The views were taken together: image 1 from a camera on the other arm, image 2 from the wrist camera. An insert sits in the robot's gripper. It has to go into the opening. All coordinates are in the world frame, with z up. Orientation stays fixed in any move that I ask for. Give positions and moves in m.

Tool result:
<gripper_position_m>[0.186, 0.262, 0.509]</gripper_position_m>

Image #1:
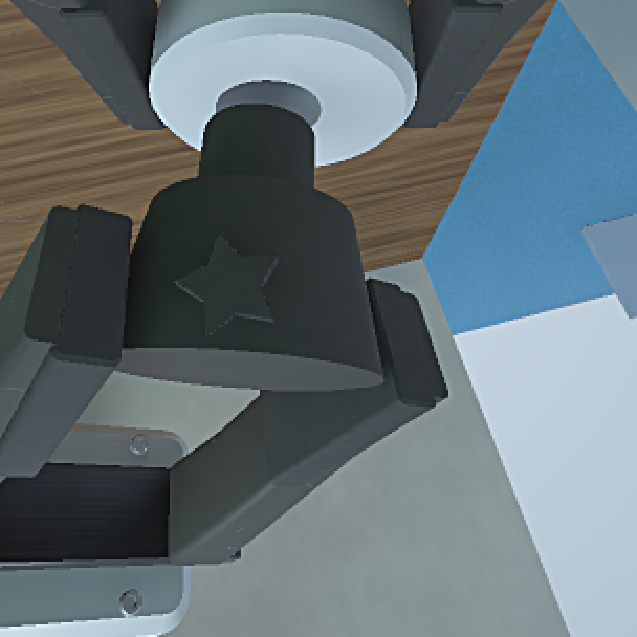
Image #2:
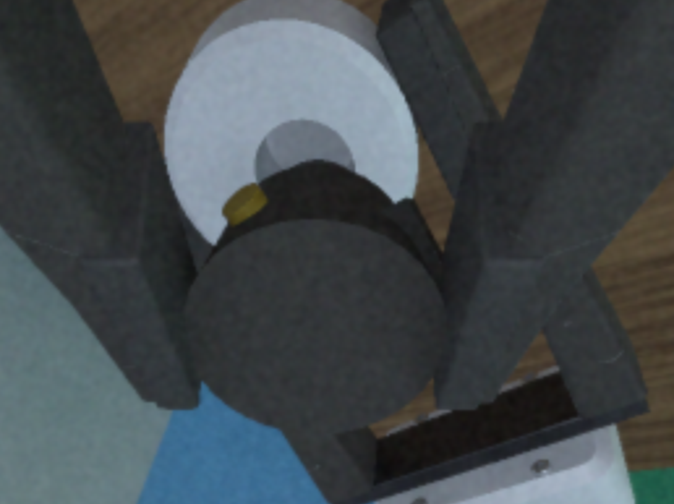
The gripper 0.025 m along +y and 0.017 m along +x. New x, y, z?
[0.203, 0.287, 0.509]
